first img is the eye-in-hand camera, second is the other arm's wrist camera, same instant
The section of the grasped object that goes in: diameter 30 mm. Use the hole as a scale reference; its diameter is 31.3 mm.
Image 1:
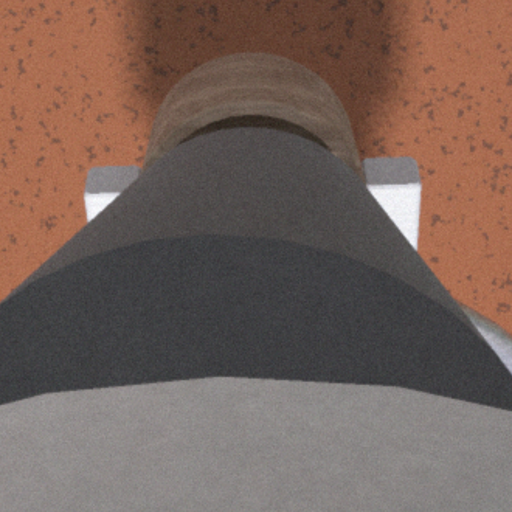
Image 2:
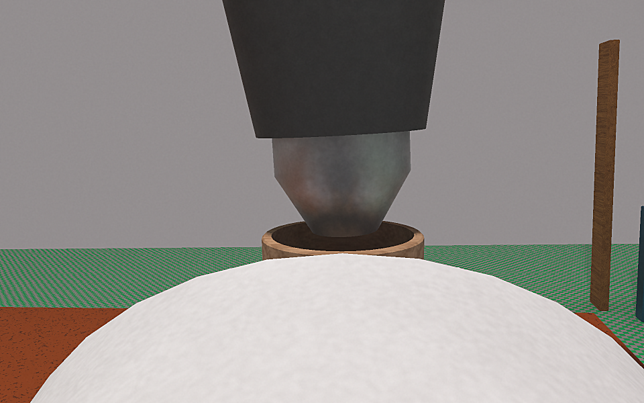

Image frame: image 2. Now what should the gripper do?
Tilt the grasped object's back end 2° to the right, pivoting on its tip. Shift the grasped object 1 mm to the left and 2 mm toward the viewer. Then guide it straight in.

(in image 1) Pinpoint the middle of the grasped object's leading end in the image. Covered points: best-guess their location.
(255, 201)

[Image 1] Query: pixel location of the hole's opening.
(251, 213)

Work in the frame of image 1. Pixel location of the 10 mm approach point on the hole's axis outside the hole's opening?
(251, 239)

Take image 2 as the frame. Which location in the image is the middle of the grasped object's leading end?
(344, 229)

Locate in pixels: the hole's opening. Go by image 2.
(342, 233)

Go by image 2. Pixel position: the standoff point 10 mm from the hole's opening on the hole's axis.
(341, 188)

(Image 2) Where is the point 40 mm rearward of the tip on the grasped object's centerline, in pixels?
(336, 45)

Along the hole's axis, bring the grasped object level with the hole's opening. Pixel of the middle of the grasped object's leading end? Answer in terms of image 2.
(344, 231)

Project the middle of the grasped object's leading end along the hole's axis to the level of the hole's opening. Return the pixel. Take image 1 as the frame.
(255, 200)

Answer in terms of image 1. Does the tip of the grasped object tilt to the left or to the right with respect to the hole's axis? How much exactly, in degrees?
right, 2°

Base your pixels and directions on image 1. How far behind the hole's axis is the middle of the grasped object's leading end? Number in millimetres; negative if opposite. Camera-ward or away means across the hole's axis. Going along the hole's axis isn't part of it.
-2

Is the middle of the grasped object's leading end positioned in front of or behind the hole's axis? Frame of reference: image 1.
in front
